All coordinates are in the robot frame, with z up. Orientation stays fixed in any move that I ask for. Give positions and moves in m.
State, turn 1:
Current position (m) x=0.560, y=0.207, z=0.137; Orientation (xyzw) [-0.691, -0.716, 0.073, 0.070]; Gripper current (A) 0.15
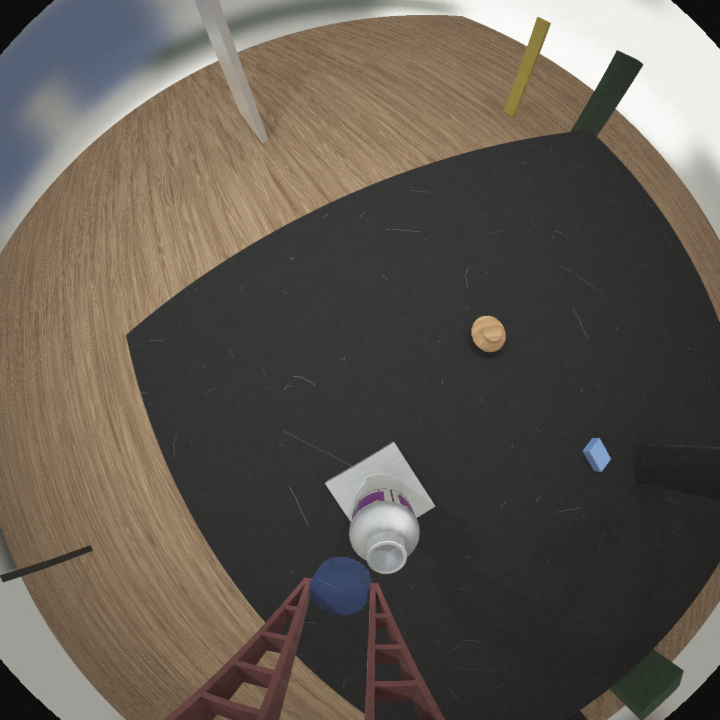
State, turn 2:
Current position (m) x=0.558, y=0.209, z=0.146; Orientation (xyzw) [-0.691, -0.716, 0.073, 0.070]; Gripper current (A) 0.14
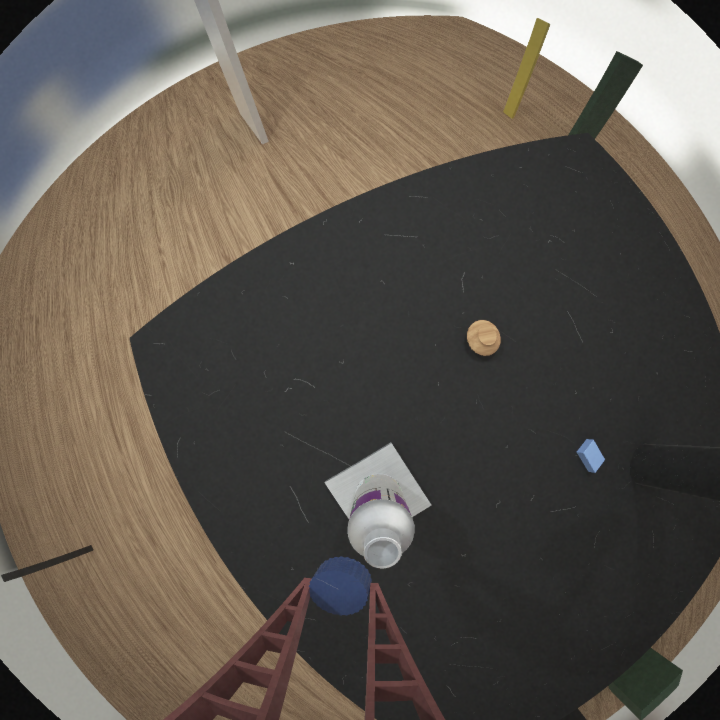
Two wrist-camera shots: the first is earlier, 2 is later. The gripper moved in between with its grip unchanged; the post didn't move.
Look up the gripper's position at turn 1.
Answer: x=0.560, y=0.207, z=0.137

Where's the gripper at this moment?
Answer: x=0.558, y=0.209, z=0.146

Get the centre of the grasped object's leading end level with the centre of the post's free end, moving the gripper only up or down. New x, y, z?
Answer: x=0.558, y=0.209, z=0.134

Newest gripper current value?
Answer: 0.14 A
